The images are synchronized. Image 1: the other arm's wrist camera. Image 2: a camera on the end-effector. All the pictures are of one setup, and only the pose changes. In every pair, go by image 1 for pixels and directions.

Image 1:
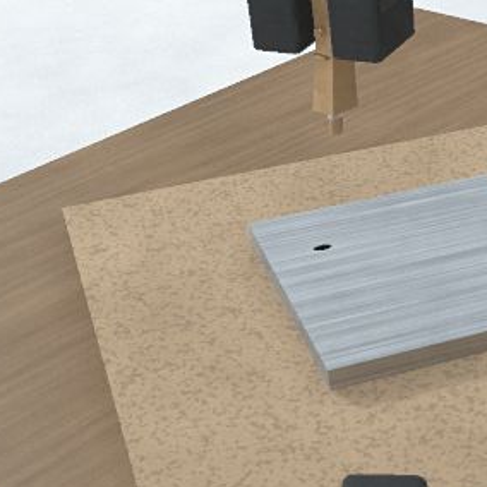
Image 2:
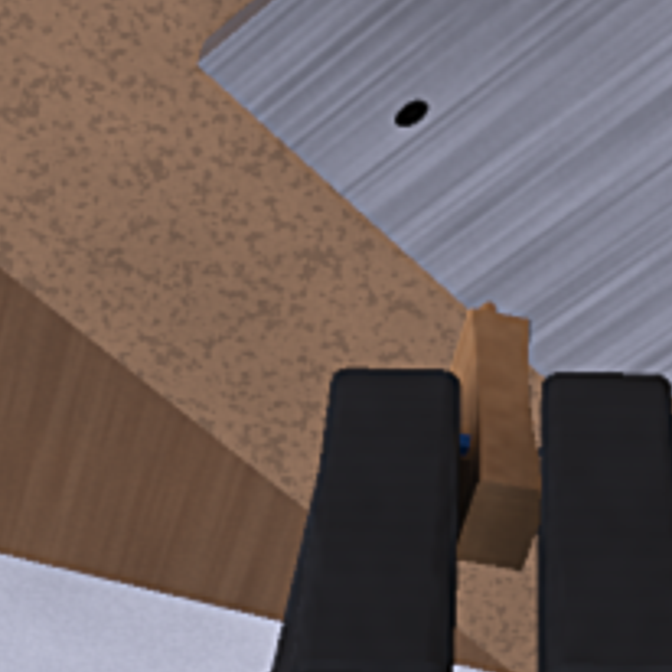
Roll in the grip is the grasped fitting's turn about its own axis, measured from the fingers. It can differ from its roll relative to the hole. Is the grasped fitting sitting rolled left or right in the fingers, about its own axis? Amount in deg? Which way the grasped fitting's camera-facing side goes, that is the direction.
left, 14.1 degrees
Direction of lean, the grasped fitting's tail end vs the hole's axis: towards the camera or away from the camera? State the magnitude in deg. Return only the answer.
away, 1.8 degrees
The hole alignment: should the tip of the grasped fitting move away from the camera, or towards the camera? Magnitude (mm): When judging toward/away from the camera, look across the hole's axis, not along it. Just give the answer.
away, 7.1 mm
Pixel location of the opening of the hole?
(322, 247)
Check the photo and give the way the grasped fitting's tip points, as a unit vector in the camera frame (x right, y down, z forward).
[-0.05, 0.84, 0.55]
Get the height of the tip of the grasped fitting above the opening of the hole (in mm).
29.6 mm

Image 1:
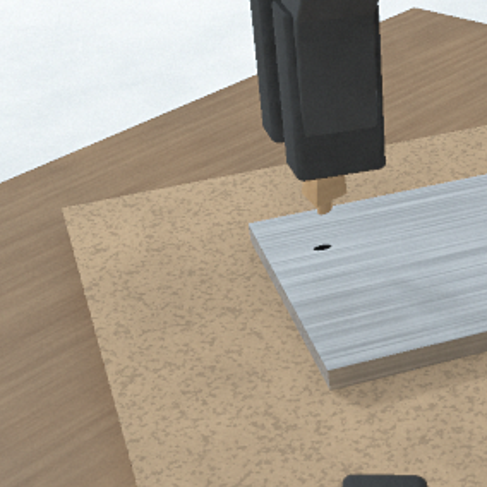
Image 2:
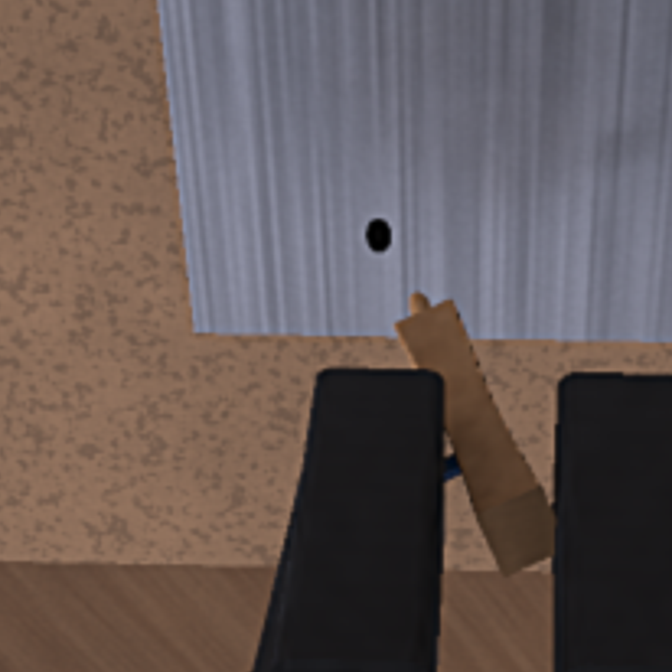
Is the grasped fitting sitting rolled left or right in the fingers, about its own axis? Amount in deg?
right, 17.6 degrees
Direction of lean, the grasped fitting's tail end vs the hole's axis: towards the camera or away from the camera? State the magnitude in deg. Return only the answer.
towards, 18.0 degrees
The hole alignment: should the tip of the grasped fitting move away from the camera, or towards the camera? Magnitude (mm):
away, 4.2 mm
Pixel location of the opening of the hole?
(322, 247)
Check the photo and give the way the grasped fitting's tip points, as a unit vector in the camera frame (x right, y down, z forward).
[-0.09, 0.60, 0.79]
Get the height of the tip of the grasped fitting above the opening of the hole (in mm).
11.0 mm

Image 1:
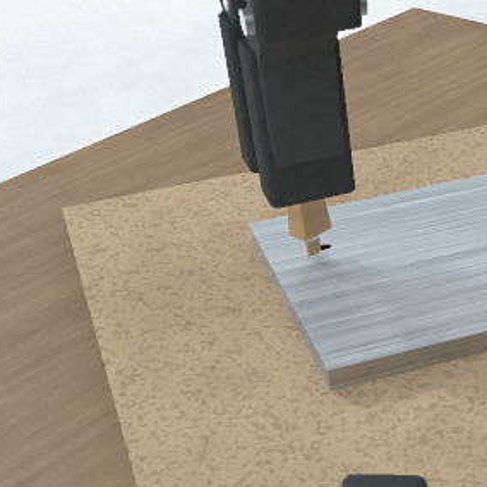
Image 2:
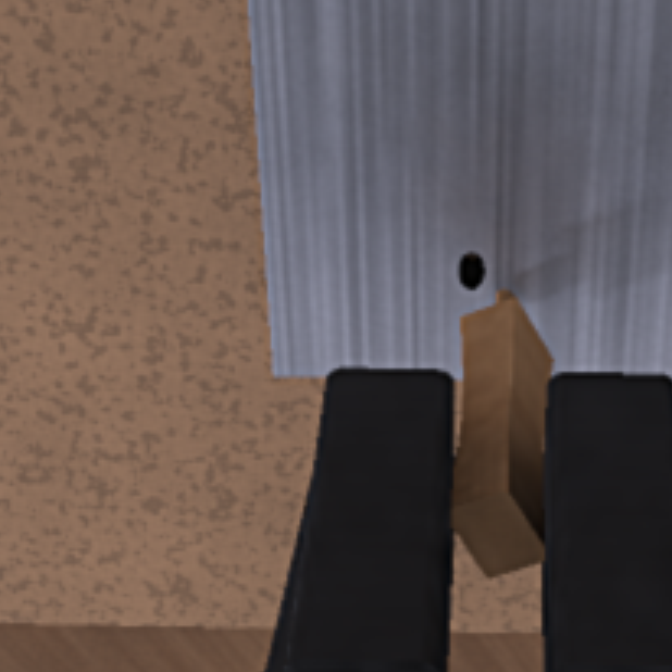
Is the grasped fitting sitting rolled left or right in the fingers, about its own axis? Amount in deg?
right, 26.5 degrees
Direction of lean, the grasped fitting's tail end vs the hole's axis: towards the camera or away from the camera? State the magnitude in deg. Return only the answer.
away, 0.8 degrees
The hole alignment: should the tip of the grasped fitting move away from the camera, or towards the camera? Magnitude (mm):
away, 3.9 mm
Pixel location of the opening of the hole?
(322, 247)
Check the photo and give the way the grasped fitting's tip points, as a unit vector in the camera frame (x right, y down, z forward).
[0.07, 0.81, 0.58]
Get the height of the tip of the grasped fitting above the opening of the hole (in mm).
1.1 mm
